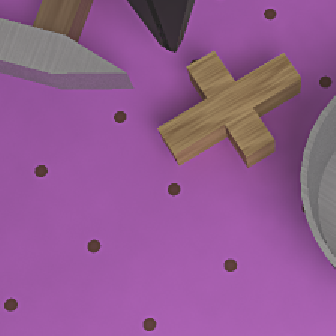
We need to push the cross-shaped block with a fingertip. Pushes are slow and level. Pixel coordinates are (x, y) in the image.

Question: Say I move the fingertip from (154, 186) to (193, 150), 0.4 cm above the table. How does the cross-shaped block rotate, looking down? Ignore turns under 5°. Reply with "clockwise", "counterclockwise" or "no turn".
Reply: no turn
